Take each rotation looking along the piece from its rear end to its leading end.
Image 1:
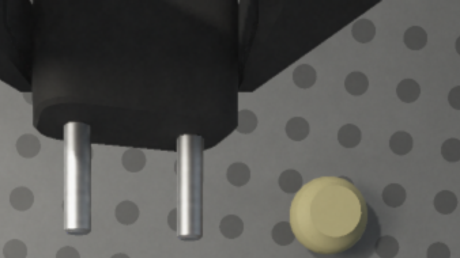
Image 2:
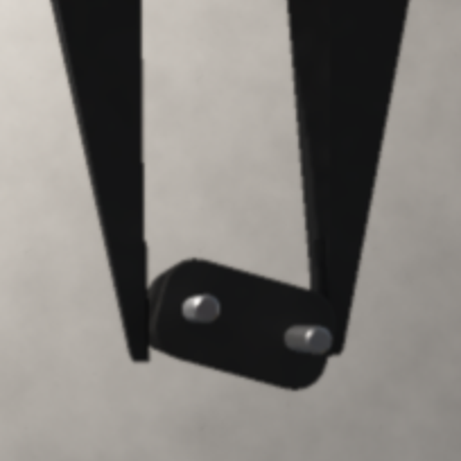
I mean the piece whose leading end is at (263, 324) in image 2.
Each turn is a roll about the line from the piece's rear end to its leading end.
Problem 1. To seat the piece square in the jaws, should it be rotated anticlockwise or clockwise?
clockwise

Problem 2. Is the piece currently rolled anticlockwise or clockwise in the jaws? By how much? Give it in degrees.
anticlockwise, 17 deg

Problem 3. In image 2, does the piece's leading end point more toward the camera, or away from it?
toward
